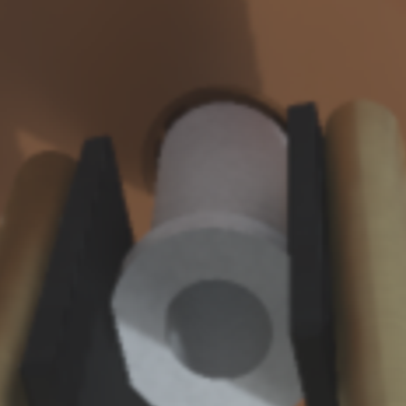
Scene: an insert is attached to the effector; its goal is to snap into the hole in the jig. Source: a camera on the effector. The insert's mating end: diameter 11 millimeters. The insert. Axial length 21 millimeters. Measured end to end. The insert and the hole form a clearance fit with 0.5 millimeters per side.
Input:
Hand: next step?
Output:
It's lined up and straight, so push it straight in.
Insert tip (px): (227, 166)
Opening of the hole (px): (226, 166)
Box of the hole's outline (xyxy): [154, 97, 300, 234]
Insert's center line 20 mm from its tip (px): (218, 317)
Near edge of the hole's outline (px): (230, 97)
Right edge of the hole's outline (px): (300, 173)
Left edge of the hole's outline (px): (154, 159)
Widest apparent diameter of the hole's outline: 148 px
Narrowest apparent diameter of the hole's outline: 136 px
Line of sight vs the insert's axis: 29°
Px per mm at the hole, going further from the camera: 11.5
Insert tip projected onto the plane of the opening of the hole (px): (227, 165)
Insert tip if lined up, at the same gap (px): (226, 167)
